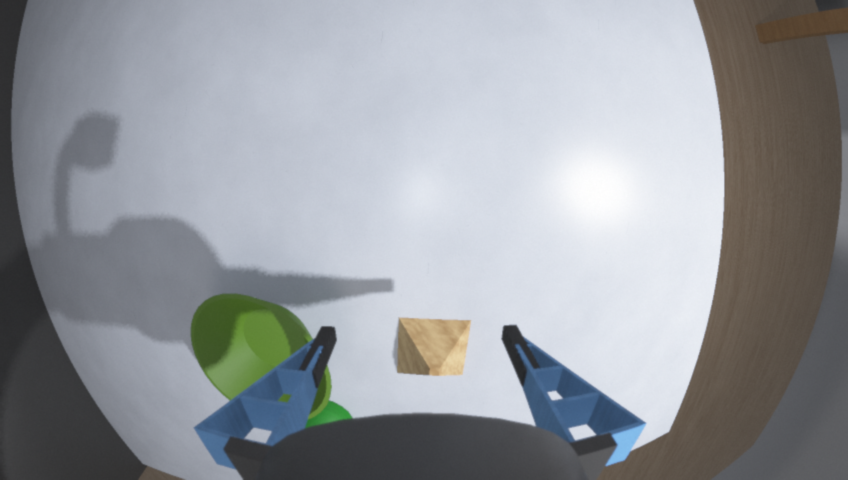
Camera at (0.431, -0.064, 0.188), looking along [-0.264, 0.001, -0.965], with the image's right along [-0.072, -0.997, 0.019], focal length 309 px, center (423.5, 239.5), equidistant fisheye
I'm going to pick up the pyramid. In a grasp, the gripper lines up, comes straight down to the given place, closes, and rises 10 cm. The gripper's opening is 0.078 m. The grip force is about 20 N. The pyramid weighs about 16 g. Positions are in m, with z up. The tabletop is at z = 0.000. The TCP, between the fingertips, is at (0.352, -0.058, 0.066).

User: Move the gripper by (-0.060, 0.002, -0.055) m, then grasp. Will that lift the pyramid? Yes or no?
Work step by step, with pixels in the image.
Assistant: Open fingertips: (367, 362) and (477, 361)
Their height above the table: 0.011 m
Way in: clear.
The fingers overlap it by 0.016 m from their tips.
They meet a corner or a slope.
That's too steep for friction to hold.
Answer: No

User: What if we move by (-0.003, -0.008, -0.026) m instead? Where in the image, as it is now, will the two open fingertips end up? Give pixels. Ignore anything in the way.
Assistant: (362, 312) and (504, 310)

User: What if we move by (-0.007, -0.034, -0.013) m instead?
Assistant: (409, 328) and (554, 321)
